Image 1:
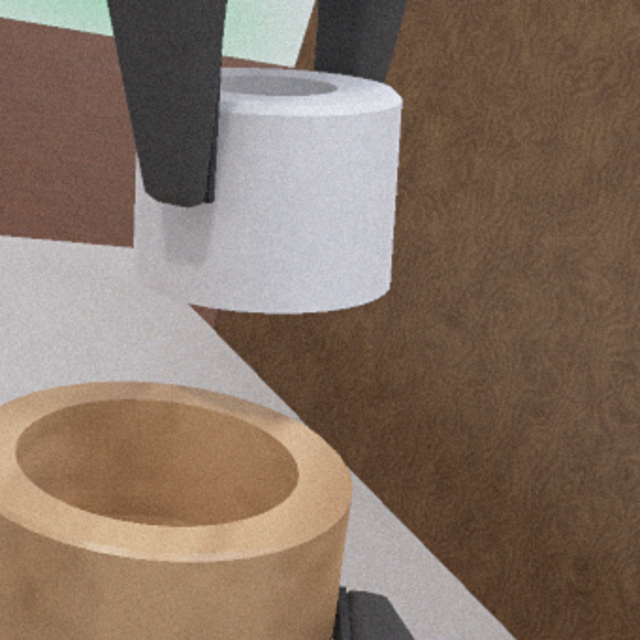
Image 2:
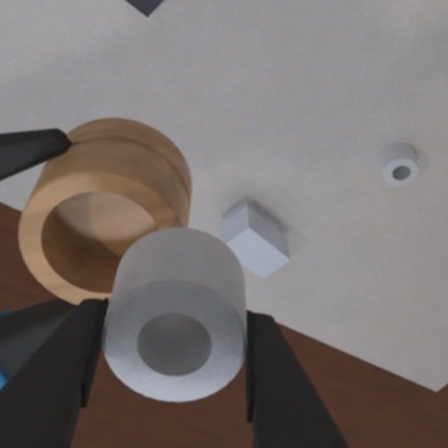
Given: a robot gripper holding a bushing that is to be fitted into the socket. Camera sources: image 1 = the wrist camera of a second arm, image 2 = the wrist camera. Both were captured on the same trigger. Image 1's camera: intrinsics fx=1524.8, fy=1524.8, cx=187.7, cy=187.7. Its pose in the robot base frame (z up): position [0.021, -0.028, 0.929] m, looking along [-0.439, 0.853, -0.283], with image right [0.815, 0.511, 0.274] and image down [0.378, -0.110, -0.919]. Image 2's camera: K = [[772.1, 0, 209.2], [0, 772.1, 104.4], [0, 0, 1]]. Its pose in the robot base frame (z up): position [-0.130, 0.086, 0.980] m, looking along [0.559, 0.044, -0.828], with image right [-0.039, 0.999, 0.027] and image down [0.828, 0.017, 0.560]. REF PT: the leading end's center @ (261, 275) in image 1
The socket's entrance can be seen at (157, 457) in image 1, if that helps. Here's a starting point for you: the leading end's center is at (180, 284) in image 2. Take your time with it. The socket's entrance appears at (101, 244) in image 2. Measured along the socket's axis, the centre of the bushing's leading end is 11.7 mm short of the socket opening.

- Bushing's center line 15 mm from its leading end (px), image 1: (269, 105)
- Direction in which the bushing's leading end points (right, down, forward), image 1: [-0.03, 0.98, 0.21]
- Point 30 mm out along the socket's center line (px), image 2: (69, 357)
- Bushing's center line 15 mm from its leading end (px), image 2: (175, 338)
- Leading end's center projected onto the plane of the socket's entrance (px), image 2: (184, 245)
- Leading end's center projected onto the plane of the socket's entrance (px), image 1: (246, 398)
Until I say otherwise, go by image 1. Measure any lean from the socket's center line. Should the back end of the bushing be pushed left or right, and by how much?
Right, 4°
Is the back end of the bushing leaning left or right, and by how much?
Left, 4°
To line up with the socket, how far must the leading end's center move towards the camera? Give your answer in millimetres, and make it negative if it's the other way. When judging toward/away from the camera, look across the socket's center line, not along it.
+14.1
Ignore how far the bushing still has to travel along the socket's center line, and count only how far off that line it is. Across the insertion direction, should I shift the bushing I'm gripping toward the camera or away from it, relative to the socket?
I should shift it toward the camera.
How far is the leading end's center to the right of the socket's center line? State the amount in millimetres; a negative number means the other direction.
+6.9
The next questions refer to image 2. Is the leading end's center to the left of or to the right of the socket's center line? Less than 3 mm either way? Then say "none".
Right
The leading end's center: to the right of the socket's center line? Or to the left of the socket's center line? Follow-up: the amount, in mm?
Right, 15.4 mm
